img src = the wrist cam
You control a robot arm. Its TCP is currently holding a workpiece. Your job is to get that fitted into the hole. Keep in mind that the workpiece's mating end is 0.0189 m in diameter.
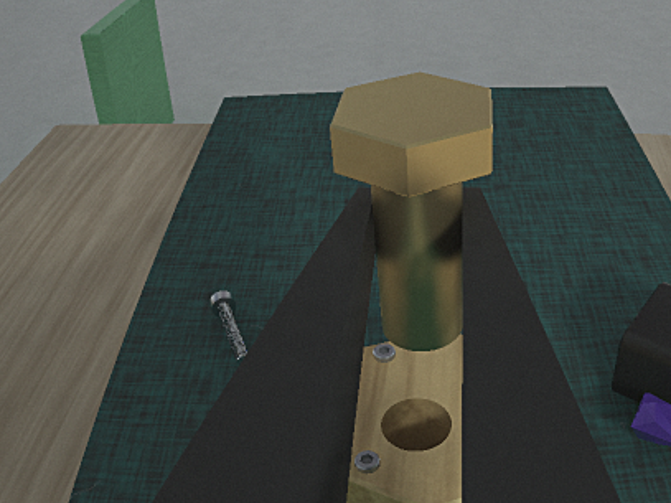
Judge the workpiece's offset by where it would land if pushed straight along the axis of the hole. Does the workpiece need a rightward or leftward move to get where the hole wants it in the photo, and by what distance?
Leftward, 2 mm

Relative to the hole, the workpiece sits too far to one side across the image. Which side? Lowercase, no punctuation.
right

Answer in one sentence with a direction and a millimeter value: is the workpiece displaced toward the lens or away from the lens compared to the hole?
It is displaced 3 mm toward the lens.

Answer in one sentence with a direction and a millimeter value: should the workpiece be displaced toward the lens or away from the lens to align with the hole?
It should be displaced 3 mm away from the lens.

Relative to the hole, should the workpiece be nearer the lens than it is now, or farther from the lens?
Farther
